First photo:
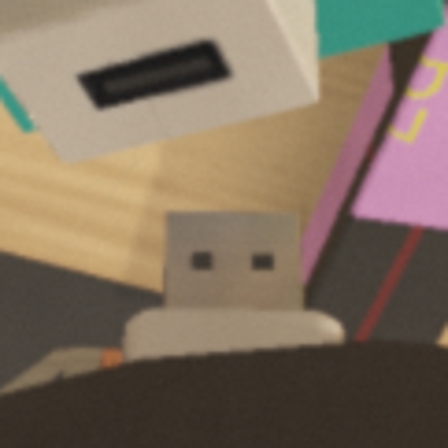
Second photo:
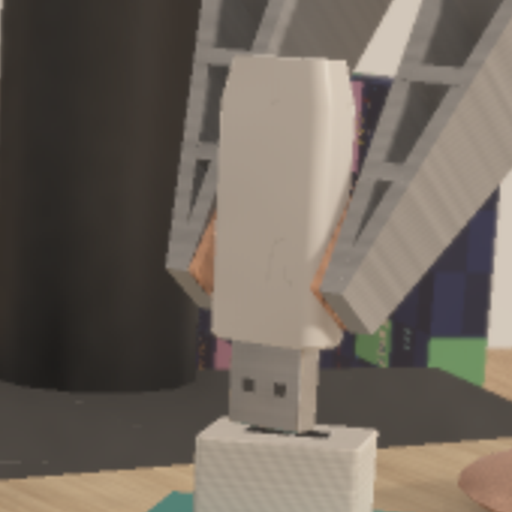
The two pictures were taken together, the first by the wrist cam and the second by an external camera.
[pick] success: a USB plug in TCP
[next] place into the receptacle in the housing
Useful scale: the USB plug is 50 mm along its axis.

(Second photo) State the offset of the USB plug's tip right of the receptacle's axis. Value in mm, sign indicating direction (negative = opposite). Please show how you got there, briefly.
Tip at (271, 425), receptacle at (288, 432)
Gap along the axis ≈ 4.0 mm
Pushed straight in, it lands at (269, 454)
Its miss has a component of 17.2 px left
Scale that way ≈ 6.87 px/mm
Offset = 17.2 / 6.87 = 2.5 mm
Final answer: -2.5

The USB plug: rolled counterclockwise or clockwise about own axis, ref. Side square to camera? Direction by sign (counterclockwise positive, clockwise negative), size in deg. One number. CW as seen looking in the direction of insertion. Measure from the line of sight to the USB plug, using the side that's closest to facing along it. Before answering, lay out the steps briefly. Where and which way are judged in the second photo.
Across its tip, its midline runs from (236, 419) to (306, 432)
Square to the camera, that would run from (228, 423) to (313, 428)
So it's rolled about 34° clockwise
Final answer: -34

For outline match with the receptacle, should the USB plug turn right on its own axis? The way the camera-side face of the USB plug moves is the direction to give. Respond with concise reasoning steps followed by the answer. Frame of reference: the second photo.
Across its tip, its midline runs from (236, 419) to (306, 432)
Matched to the receptacle, that would run from (229, 422) to (312, 429)
So it's rolled about 22° left
Final answer: yes

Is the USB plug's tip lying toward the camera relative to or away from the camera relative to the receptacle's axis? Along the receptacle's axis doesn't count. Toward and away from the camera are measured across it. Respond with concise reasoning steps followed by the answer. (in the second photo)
The second photo: tip at (271, 425), receptacle at (288, 432)
The first photo: tip at (231, 225), receptacle at (153, 75)
Let g be the gap along the axis, d the offset away from the second photo's camera, and s the offset to the right in the second photo
s ≈ -2.5 mm
In the second photo it looks 0.8 mm out along the axis: 0.98 g + 0.19 d = 0.8
In the first photo it looks 13.3 mm out along the axis: 0.74 g - 0.56 d - 0.39 s = 13.3
Solving: g = 4.0 mm, d = -16.7 mm
Final answer: toward

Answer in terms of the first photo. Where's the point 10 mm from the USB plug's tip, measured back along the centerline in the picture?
(232, 317)

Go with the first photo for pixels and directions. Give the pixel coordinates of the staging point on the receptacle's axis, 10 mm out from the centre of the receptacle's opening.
(150, 166)

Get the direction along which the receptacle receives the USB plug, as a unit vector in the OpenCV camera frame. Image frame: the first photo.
[0.01, -0.75, 0.66]

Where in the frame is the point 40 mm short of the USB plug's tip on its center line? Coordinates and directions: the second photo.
(286, 133)

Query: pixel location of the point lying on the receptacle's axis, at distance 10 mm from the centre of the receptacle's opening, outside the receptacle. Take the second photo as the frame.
(291, 365)

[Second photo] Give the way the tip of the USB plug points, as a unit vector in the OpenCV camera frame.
[-0.04, 0.95, 0.31]

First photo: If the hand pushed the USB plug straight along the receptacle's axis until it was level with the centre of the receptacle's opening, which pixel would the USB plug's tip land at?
(231, 190)
